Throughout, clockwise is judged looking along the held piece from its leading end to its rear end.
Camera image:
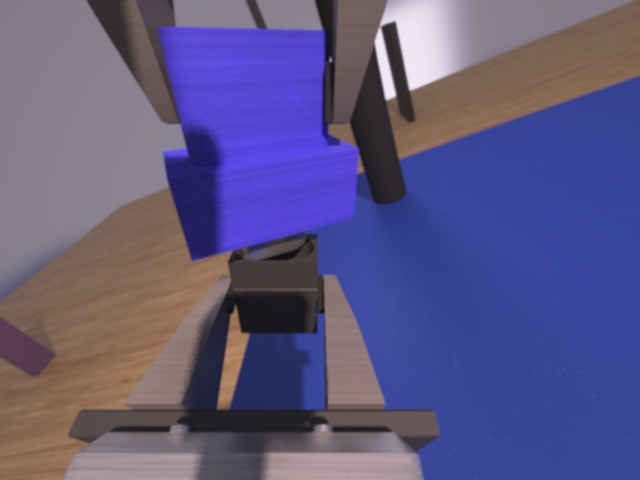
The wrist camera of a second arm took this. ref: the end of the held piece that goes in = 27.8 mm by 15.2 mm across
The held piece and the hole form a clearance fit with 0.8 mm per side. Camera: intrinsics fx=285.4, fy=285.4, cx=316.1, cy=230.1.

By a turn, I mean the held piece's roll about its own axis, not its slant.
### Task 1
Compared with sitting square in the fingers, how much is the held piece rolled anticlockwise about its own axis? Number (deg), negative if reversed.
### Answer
-26.6
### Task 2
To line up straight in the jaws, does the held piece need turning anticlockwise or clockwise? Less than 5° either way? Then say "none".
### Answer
anticlockwise
